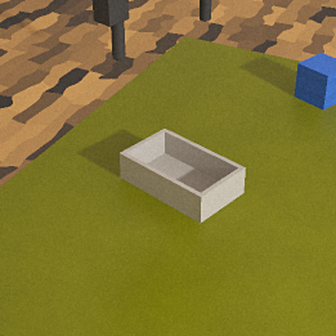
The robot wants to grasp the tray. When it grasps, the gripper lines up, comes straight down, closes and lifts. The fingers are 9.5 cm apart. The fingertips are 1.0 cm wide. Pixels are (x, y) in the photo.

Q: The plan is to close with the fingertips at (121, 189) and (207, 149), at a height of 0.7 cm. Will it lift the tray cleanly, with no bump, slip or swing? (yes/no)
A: yes
